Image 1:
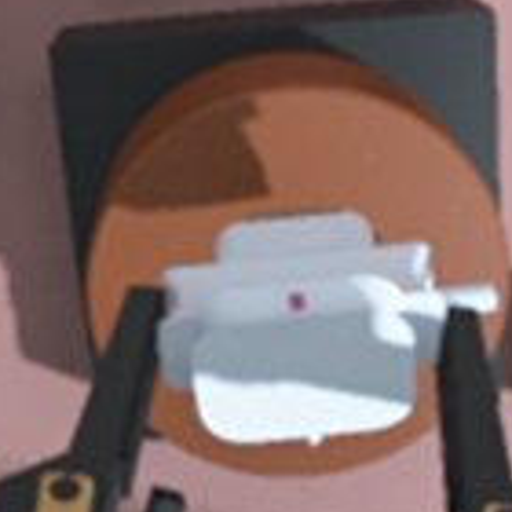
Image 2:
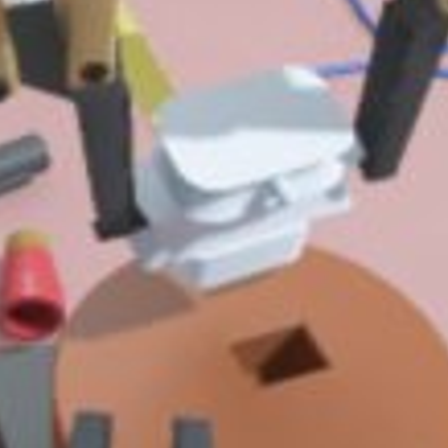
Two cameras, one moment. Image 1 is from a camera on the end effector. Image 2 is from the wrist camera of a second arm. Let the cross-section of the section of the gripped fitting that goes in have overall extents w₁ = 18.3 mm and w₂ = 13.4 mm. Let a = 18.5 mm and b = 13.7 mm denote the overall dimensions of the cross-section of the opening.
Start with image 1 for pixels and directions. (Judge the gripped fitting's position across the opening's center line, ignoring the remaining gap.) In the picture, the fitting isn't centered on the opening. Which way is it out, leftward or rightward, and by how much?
Leftward, 5.1 mm

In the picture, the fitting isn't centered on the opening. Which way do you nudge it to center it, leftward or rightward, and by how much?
Rightward, 5.1 mm

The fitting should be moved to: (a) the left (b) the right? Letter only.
b

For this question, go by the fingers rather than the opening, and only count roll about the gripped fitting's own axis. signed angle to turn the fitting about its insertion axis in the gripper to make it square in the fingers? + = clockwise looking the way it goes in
+9°

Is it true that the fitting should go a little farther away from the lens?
Yes

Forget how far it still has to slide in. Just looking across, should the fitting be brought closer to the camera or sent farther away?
farther away

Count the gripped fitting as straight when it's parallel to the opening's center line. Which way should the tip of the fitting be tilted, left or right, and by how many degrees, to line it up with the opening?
Left, 4 degrees

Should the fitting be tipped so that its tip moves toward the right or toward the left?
Its tip should move toward the left.

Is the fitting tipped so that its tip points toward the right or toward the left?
Its tip points toward the right.

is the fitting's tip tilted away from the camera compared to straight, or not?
no

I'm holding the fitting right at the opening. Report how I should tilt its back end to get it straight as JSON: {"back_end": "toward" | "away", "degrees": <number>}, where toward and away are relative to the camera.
{"back_end": "toward", "degrees": 8}

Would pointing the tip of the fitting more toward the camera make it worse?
Yes
